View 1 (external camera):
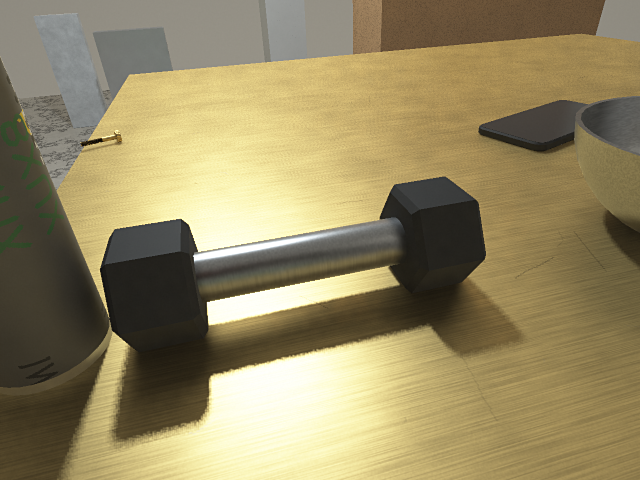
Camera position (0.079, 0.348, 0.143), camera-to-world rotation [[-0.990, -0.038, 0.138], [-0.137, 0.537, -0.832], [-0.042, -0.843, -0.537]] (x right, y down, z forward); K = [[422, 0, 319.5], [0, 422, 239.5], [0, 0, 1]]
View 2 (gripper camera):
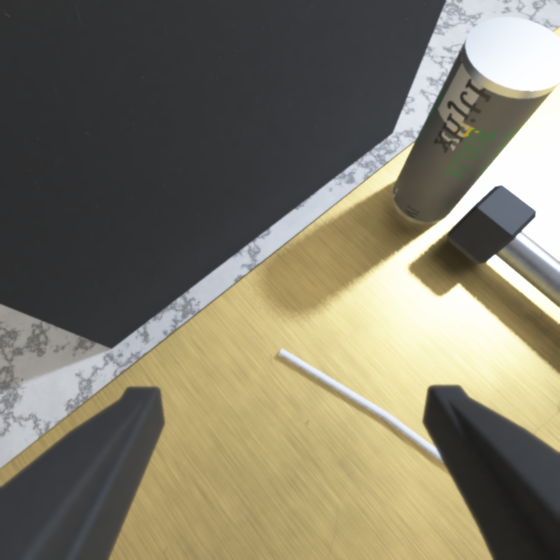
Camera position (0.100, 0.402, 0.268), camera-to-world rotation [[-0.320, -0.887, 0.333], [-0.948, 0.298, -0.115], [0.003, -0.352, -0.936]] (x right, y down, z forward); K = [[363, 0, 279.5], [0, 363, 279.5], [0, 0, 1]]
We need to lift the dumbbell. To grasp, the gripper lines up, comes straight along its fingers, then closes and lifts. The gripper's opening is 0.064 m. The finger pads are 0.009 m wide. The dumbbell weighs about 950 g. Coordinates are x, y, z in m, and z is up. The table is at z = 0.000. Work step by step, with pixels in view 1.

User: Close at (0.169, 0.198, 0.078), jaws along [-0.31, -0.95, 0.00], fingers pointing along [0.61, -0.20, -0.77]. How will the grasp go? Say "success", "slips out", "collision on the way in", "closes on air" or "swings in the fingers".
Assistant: Open fingertips: (92, 200) and (208, 141)
Their height above the table: 0.078 m
Way in: clear.
Between the pads: nothing. They close 0.034 m short of it.
Answer: closes on air
